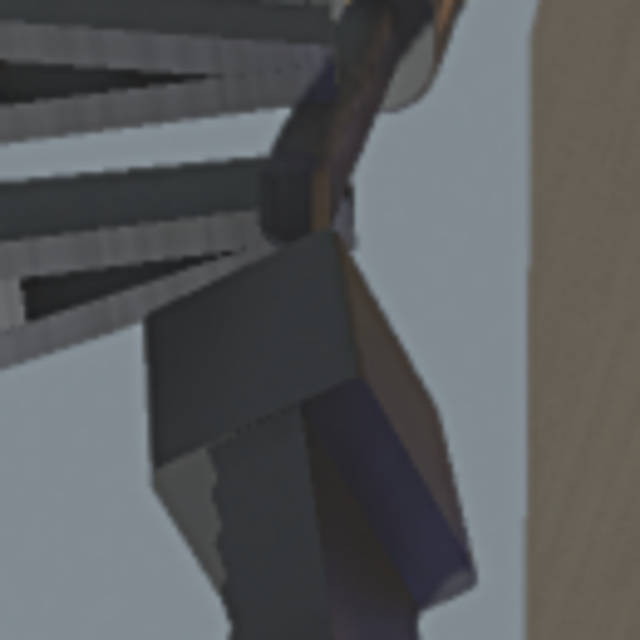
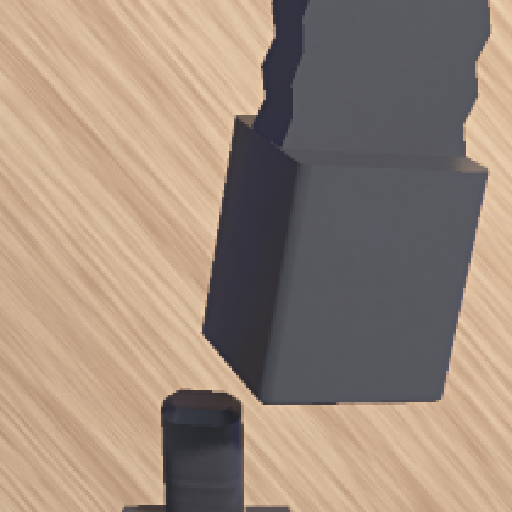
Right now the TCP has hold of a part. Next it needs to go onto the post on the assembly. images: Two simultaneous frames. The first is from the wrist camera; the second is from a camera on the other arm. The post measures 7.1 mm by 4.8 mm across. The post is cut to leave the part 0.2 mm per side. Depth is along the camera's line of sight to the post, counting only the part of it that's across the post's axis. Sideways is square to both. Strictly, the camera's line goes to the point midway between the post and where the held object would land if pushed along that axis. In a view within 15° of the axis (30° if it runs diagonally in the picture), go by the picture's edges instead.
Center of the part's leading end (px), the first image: [292, 368]
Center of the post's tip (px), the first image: [292, 206]
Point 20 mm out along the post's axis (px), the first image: [245, 307]
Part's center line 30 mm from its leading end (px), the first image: [329, 626]
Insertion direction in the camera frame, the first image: [0.17, -0.30, 0.94]
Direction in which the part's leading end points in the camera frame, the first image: [-0.04, -0.44, 0.90]
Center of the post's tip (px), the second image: [201, 399]
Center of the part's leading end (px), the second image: [318, 367]
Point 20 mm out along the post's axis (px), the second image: [196, 196]
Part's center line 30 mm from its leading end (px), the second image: [380, 21]
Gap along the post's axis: 4 mm
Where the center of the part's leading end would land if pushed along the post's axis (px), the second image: [317, 403]
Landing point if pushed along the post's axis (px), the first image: [299, 348]
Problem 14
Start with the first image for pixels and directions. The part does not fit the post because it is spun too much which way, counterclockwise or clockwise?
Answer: counterclockwise
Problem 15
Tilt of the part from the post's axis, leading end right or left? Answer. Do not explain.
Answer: Left
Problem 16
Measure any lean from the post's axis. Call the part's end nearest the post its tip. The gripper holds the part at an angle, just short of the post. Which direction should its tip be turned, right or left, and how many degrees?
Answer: Right, 14 degrees
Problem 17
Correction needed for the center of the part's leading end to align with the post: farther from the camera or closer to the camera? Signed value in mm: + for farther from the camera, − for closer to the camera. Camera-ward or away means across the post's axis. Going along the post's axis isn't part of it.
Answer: -9
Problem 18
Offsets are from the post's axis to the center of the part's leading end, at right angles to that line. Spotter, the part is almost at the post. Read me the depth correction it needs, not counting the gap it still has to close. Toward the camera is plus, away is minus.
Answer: +9 mm
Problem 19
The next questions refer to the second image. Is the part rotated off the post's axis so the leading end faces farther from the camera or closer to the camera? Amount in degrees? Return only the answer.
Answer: Closer, 11°
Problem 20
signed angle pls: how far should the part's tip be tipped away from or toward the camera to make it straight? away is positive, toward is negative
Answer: +11°
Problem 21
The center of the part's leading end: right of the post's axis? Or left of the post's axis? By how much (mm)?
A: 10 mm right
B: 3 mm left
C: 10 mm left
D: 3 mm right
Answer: A
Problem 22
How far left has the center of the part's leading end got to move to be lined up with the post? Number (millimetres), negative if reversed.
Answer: 10
